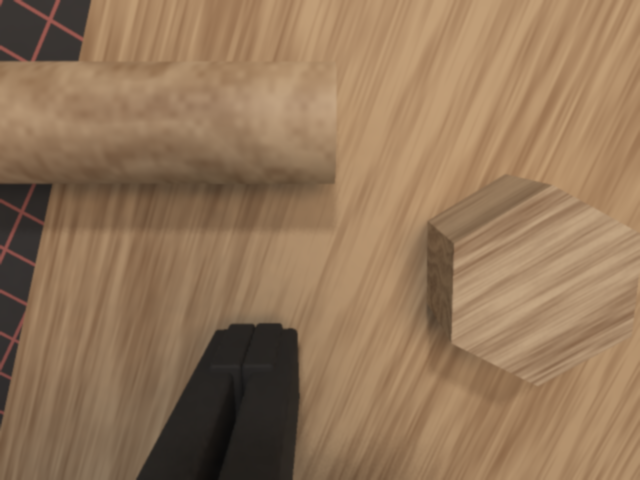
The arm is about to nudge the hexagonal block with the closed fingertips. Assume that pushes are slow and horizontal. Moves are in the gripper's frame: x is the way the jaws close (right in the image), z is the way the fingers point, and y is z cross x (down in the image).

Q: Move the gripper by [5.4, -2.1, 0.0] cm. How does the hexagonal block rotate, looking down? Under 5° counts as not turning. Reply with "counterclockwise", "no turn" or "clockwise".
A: no turn

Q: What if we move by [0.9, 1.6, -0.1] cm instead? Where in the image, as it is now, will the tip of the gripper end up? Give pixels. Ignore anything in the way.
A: [293, 418]

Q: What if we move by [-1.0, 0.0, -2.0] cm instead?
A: [202, 408]
